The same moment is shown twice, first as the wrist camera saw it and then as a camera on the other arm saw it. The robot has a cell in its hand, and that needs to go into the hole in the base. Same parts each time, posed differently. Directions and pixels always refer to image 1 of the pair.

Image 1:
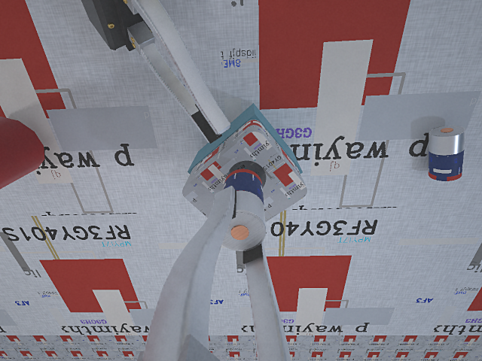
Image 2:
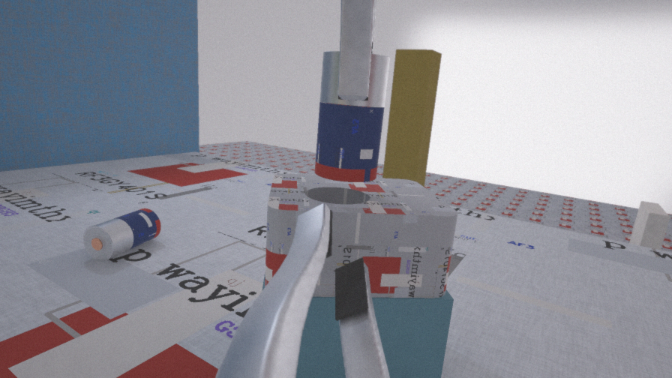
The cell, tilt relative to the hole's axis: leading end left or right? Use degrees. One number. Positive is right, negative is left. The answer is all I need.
1.0
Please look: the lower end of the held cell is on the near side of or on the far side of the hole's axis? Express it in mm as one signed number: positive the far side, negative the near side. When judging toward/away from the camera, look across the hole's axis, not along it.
2
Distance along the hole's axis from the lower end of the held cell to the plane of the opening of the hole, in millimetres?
11 mm

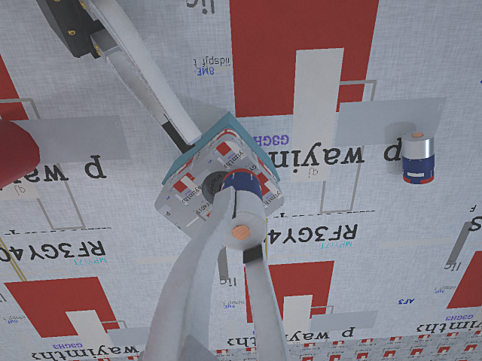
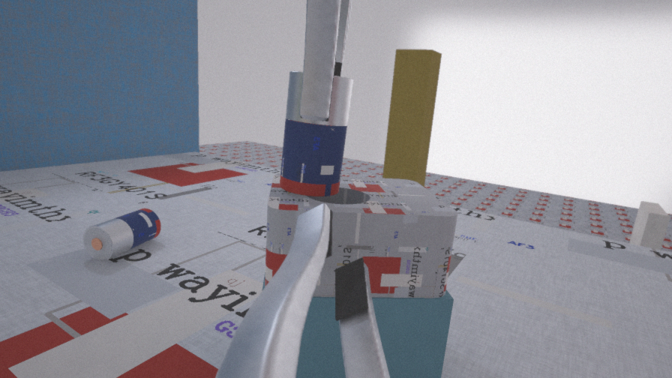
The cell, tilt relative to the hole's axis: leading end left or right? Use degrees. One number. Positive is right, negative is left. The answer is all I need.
2.4
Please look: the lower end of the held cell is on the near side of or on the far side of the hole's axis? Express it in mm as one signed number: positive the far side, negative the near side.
-4
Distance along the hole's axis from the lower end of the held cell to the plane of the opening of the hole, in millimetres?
1 mm

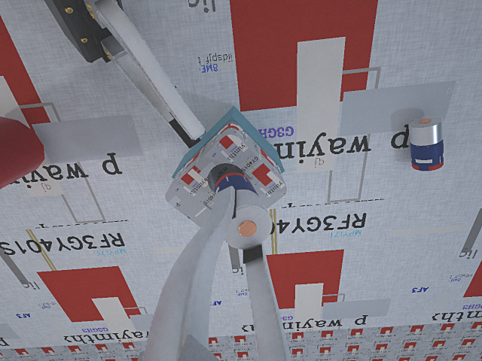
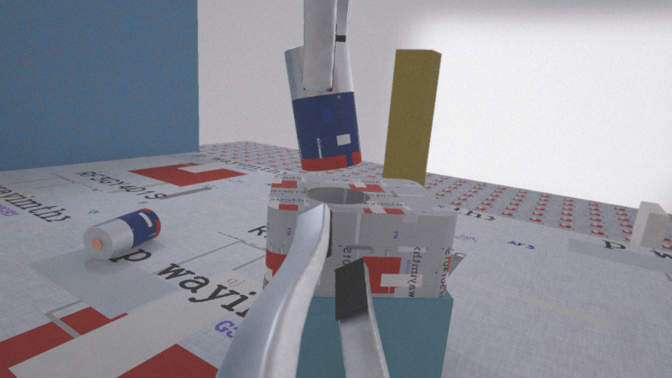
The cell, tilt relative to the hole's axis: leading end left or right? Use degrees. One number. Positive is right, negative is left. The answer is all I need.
-9.5
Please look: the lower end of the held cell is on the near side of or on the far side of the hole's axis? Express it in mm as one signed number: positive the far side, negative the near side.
1
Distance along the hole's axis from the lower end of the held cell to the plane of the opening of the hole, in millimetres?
15 mm

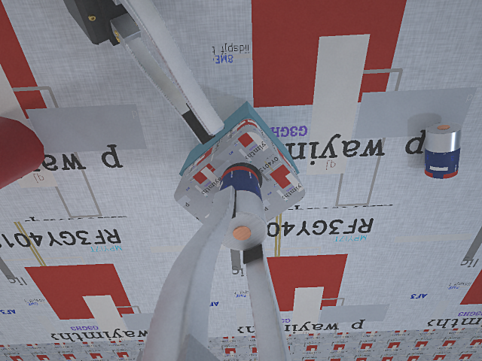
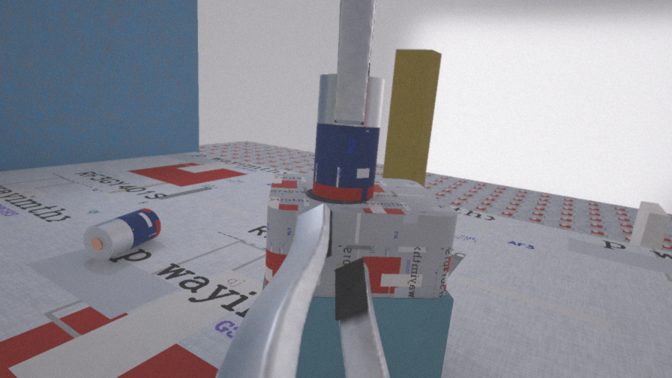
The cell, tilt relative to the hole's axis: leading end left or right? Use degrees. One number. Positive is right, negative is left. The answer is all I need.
-1.3
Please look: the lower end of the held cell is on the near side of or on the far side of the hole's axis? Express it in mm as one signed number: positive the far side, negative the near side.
1
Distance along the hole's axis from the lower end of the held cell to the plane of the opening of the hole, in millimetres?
1 mm

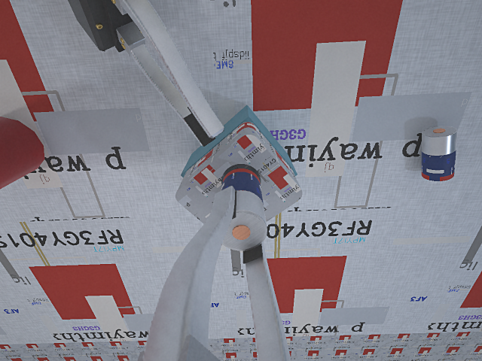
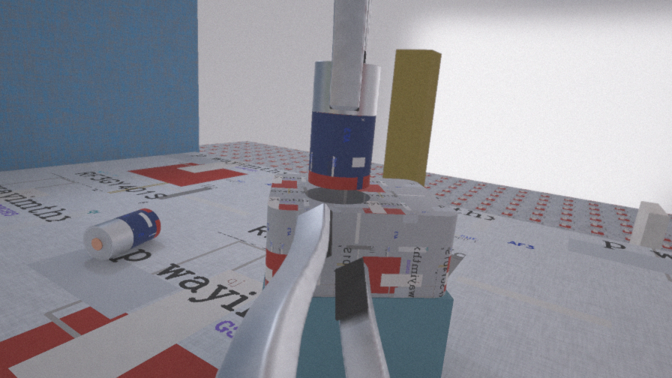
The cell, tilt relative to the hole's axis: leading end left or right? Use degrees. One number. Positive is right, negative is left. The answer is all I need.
0.0
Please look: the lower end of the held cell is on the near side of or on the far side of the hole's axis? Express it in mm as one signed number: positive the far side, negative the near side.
0
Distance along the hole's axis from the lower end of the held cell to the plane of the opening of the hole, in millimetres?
7 mm
